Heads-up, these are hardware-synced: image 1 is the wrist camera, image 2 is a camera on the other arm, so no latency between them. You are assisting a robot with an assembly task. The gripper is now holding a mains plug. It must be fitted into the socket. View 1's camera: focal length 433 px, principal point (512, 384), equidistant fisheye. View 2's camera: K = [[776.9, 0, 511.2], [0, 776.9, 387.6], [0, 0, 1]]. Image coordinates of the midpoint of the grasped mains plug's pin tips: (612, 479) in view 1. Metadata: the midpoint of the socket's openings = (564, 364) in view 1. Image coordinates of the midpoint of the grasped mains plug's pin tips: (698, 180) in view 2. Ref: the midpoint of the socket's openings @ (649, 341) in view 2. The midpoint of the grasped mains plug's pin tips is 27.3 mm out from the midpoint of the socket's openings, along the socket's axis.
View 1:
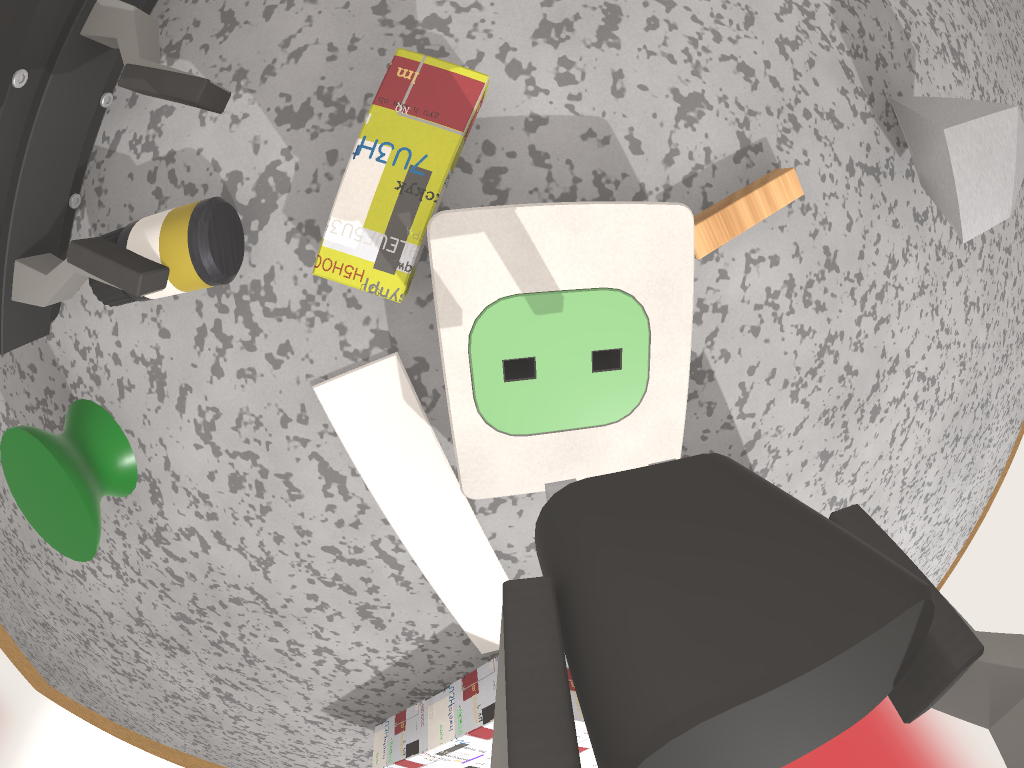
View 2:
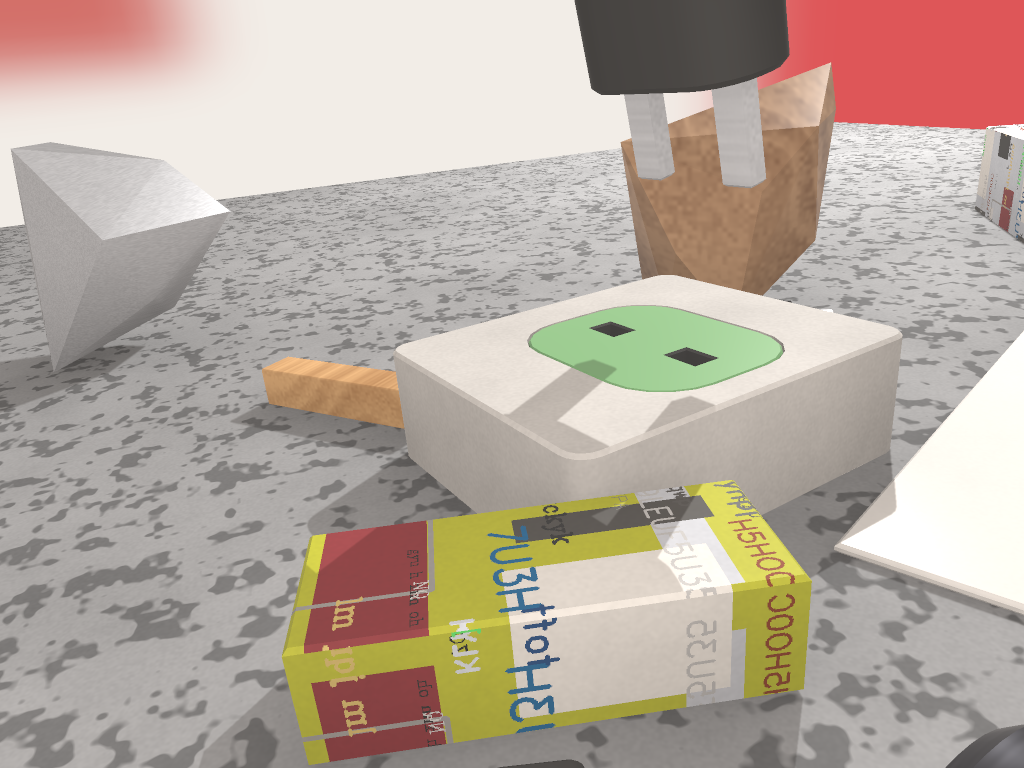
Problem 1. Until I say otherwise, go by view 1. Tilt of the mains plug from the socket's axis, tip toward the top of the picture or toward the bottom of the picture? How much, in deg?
11 degrees down
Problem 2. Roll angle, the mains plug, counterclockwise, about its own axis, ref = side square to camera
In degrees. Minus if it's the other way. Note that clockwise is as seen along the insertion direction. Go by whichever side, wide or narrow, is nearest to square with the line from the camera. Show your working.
Across its tip, its midline runs from (545, 491) to (674, 466)
Square to the camera, that would run from (559, 522) to (664, 434)
So it's rolled about 32° clockwise
Final answer: -32
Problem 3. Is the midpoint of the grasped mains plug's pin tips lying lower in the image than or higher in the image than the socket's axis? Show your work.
Tip at (612, 479), socket at (564, 364)
Gap along the axis ≈ 27.3 mm
Pushed straight in, it lands at (579, 421)
Its miss has a component of 58.0 px toward the bottom of the picture
Scale that way ≈ 3.69 px/mm
Offset = 58.0 / 3.69 = 15.7 mm
Final answer: lower
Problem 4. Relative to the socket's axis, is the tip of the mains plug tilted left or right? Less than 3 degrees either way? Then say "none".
none
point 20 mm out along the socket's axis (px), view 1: (586, 396)
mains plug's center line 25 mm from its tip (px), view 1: (660, 538)
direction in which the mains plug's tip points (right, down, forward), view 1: [-0.09, -0.17, 0.98]
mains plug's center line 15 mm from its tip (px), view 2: (687, 99)
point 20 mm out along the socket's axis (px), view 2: (646, 236)
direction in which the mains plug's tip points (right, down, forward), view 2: [0.25, 0.85, 0.47]
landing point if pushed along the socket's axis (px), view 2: (697, 318)
